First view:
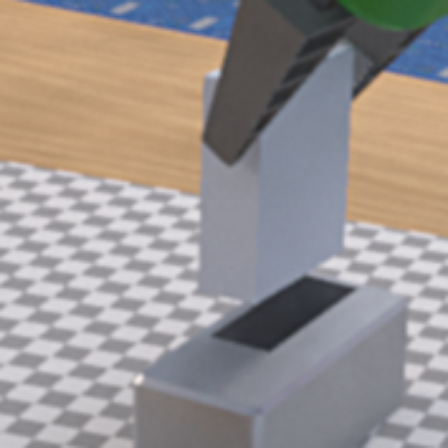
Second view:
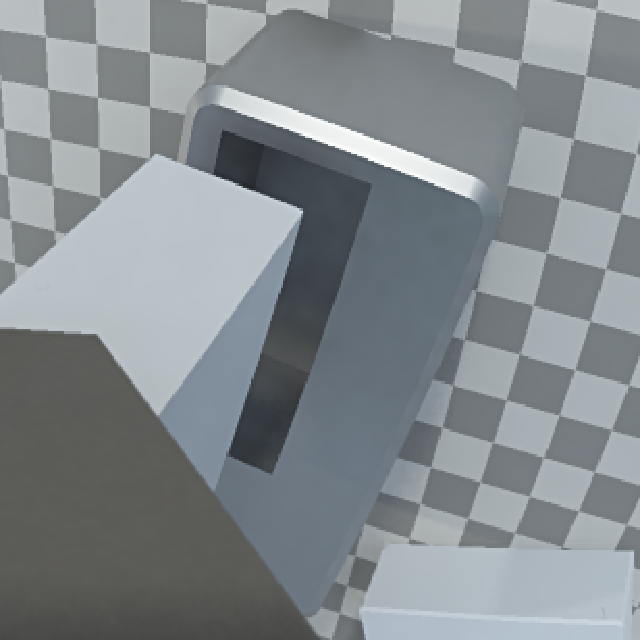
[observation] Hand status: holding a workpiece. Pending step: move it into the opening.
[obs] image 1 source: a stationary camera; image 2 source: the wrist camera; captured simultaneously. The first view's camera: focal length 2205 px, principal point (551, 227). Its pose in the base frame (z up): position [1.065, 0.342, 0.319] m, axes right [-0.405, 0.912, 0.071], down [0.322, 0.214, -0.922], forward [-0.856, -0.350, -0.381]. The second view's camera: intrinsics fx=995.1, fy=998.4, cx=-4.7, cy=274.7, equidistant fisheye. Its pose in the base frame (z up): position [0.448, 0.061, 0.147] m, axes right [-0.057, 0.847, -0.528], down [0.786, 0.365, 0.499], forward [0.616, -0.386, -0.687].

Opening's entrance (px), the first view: (286, 311)
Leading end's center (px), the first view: (273, 271)
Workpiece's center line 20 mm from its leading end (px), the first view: (275, 209)
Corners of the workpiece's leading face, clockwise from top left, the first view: (200, 291), (290, 240), (341, 252), (254, 305)
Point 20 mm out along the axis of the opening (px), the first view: (288, 250)
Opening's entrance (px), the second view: (252, 320)
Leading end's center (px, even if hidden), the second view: (188, 349)
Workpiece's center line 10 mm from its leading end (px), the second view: (157, 390)
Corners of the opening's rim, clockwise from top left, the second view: (222, 129), (371, 184), (272, 475), (157, 423)
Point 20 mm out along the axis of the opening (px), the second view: (198, 404)
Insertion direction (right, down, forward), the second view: [0.53, -0.50, 0.69]
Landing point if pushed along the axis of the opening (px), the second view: (219, 303)
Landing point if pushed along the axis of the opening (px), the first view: (272, 307)
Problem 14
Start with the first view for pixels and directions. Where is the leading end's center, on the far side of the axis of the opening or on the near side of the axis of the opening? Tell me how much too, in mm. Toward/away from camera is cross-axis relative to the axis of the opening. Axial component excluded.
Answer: 3.0 mm to the far side
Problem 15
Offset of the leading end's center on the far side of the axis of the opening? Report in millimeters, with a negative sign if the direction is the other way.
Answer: 3.0
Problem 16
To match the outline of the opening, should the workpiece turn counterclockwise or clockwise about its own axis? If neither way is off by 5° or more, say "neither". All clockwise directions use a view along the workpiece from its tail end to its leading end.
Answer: neither
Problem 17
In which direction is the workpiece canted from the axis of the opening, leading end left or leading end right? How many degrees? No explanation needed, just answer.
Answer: 1° left
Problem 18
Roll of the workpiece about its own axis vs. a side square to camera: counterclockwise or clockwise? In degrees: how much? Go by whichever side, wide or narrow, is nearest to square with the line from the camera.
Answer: 30° clockwise
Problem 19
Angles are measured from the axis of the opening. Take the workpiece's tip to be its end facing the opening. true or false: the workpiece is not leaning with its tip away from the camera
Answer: true
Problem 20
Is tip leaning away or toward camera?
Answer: toward
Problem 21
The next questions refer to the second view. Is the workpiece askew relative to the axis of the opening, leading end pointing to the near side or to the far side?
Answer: Far side
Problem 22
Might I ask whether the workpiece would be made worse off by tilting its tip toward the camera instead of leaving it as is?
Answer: No
